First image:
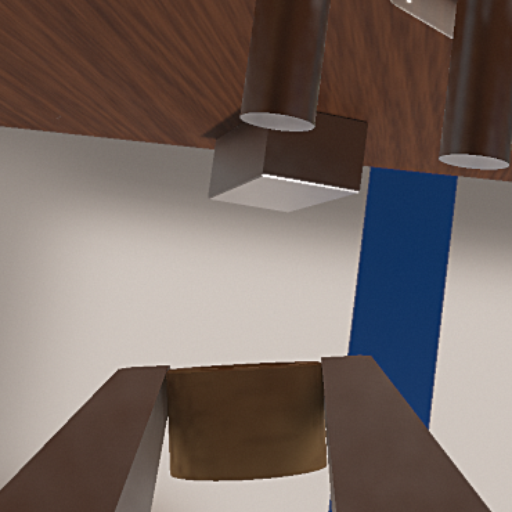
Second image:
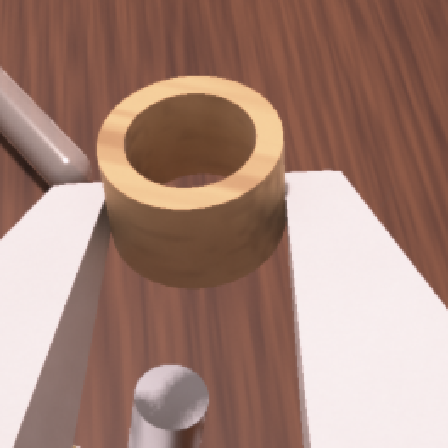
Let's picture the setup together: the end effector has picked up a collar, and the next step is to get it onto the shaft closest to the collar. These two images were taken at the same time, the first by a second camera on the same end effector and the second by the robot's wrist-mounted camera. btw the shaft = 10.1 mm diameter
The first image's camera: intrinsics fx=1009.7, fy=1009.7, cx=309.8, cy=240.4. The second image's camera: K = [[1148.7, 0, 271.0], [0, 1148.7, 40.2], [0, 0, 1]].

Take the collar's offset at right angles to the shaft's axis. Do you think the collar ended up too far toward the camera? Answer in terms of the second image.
No
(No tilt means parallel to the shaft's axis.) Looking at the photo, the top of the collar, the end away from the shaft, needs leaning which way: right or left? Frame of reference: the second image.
right
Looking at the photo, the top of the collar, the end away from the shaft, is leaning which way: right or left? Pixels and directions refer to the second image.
left
